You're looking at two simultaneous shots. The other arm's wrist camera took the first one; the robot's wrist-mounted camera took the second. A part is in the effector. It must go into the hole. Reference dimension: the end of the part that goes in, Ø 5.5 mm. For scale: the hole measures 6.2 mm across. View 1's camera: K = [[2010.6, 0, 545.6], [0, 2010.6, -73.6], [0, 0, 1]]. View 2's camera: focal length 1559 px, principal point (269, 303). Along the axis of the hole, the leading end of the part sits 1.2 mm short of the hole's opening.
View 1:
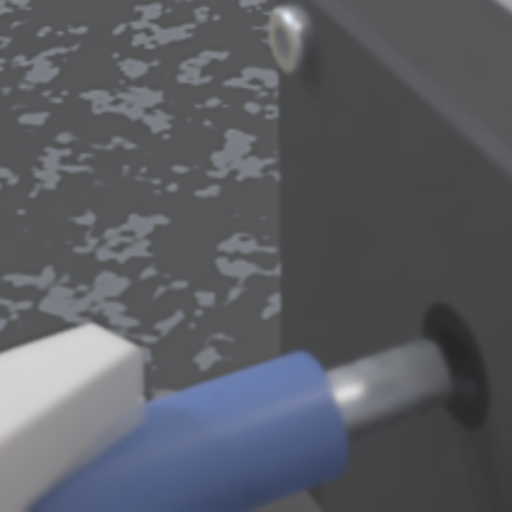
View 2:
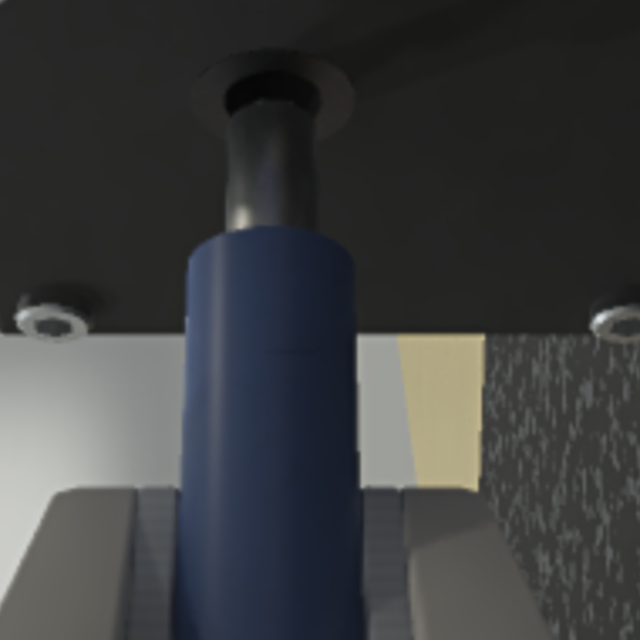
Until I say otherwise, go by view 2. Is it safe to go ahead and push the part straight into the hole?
Yes. It's lined up and straight, so push it straight in.
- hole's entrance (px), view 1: (455, 365)
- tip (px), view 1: (441, 370)
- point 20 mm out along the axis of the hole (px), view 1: (222, 450)
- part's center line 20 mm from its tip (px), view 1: (206, 454)
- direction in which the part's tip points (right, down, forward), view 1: [0.83, -0.19, 0.52]
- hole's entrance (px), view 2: (272, 101)
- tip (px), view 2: (272, 117)
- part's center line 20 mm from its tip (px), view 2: (270, 409)
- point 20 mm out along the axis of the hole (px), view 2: (273, 389)
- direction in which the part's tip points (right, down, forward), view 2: [0.01, -0.87, 0.49]
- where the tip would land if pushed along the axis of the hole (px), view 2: (272, 101)
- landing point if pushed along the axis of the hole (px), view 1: (455, 365)
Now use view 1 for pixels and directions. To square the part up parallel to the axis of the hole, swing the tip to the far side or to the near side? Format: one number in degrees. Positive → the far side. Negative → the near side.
0
